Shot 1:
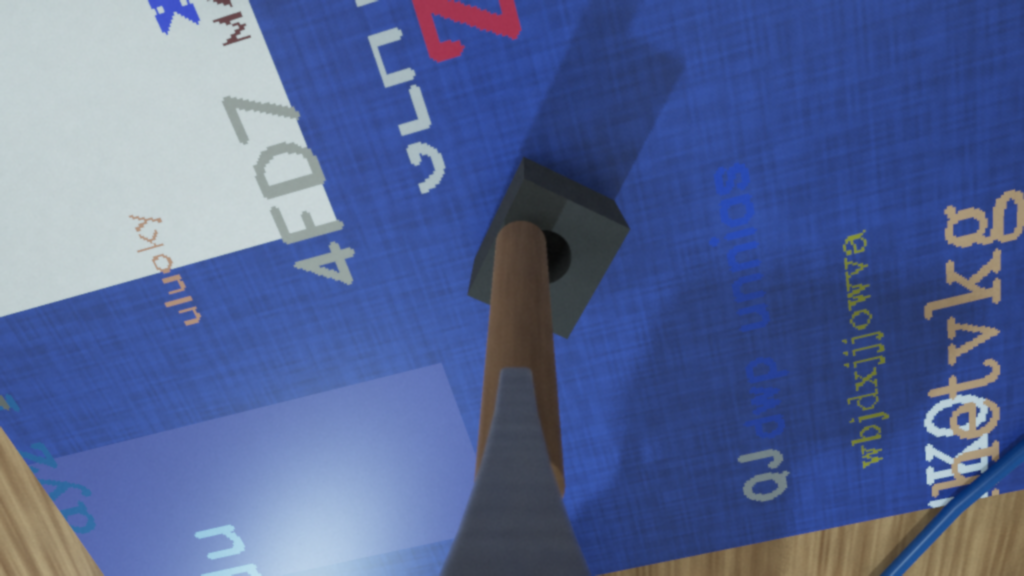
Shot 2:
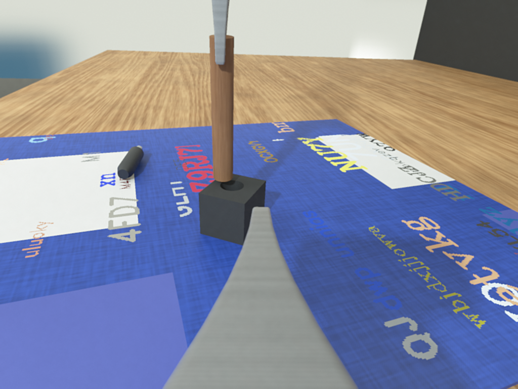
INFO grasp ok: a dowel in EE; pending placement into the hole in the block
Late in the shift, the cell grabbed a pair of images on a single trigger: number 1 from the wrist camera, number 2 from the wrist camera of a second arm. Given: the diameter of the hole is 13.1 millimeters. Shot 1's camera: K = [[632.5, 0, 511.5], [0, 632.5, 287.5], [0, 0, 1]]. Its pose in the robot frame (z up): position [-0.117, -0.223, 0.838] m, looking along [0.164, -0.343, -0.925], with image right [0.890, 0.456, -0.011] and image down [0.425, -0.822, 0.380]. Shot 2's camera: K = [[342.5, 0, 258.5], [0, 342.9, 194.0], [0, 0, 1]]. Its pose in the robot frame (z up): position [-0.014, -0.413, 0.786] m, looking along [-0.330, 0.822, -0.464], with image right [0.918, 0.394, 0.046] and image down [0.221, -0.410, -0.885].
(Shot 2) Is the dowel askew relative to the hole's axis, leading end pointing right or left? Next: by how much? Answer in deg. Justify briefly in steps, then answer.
Leading end at (223, 176)
50 mm back along its center line: (222, 85)
If it were straight, that would be at (222, 82)
The difference has a component of 0.5 px left
At about 2.11 px/mm, that's 0.5 / 2.11 = 0.2 mm
Its rear end leans asin(0.2 / 50) = 0° that way
Answer: 0 degrees
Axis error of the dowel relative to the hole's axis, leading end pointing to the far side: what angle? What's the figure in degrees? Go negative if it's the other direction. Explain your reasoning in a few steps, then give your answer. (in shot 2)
If it were straight, the dowel would be seen about 65° from end-on
It's seen about 60° from end-on
Its rear end leans 65 - 60 = 5° to the near side, so its leading end points to the far side
Answer: 5
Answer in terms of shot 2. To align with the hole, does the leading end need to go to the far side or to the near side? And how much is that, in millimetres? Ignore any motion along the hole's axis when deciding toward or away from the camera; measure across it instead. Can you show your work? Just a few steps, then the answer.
Shot 2: leading end at (223, 176), hole at (232, 185)
Shot 1: leading end at (520, 244), hole at (542, 257)
Let g be the gap along the axis, d the offset away from shot 2's camera, and s the offset to the right in shot 2
s ≈ -4.9 mm
In shot 2 it looks 4.8 mm out along the axis: 0.9 g + 0.44 d + 0.01 s = 4.8
In shot 1 it looks -3.4 mm out along the axis: 0.34 g - 0.94 d + 0.1 s = -3.4
Solving: g = 3.3 mm, d = 4.3 mm
Answer: 4.3 mm to the near side
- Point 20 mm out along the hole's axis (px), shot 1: (546, 291)
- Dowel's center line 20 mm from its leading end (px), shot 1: (520, 286)
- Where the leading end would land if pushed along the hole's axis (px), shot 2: (223, 181)
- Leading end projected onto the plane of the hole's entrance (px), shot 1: (520, 239)
